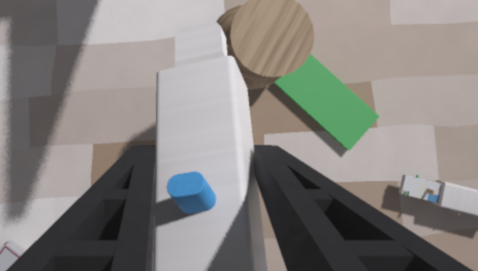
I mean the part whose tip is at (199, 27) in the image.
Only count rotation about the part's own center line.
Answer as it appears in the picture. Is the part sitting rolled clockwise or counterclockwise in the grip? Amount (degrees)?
20° counterclockwise
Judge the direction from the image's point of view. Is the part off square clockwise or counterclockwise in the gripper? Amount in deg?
20° counterclockwise
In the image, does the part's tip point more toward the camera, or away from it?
away
